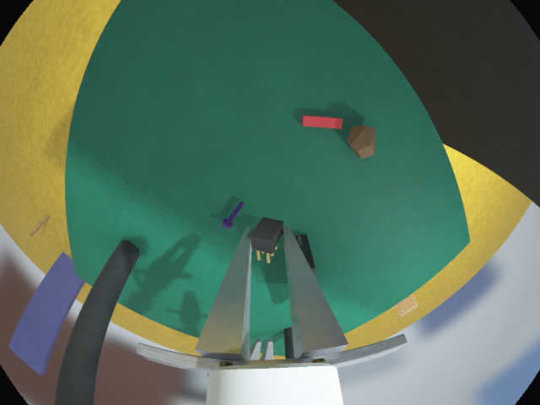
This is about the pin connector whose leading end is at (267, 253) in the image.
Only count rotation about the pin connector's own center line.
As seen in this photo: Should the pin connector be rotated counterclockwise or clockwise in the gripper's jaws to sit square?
counterclockwise

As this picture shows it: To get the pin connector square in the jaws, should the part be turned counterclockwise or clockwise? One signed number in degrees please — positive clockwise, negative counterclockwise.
-23
